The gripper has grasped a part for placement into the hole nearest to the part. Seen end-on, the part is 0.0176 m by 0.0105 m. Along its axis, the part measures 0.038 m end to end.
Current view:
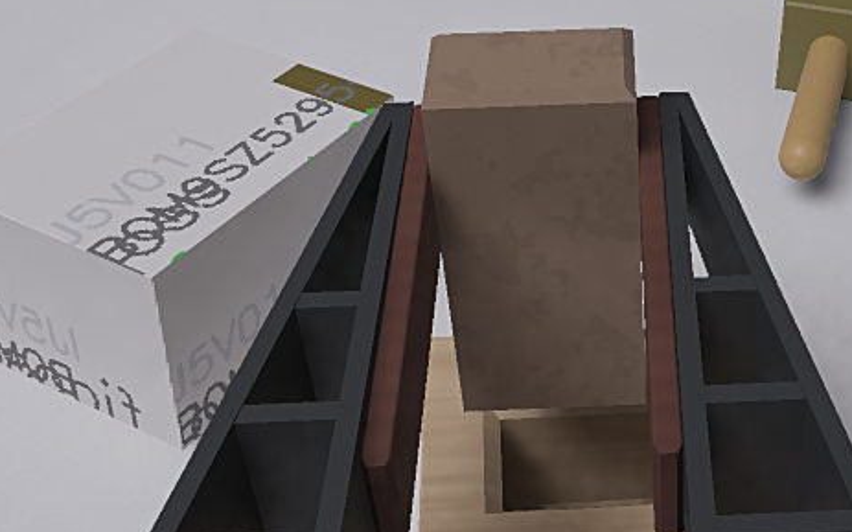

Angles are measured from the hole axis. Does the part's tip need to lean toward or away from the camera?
It needs to lean toward the camera.
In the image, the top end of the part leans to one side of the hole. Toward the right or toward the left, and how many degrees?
Toward the left, 4°
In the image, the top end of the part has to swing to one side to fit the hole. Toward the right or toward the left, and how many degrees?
Toward the right, 4°
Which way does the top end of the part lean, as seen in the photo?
Left
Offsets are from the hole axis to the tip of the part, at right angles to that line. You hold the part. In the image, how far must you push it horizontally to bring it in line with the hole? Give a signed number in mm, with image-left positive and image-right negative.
-4.4 mm
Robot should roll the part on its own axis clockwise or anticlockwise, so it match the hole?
anticlockwise
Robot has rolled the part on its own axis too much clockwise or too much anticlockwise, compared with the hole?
clockwise
